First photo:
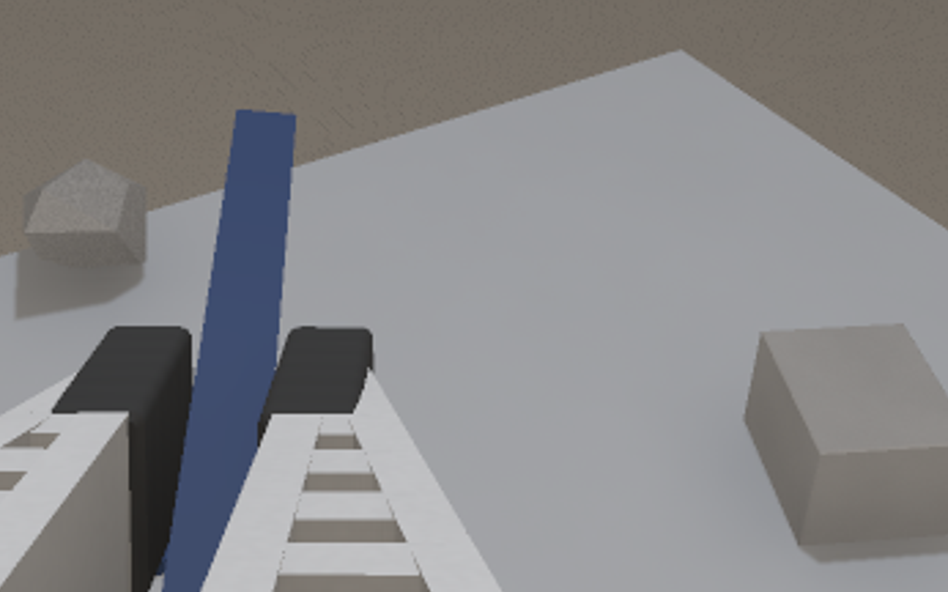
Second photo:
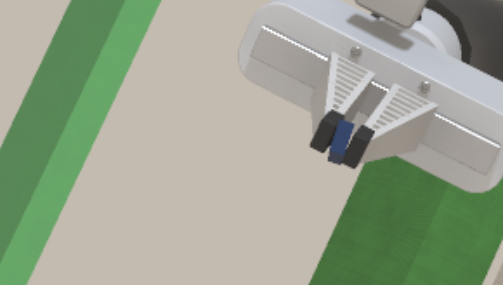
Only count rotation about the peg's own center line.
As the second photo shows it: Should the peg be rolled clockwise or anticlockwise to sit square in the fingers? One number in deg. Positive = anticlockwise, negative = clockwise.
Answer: -8
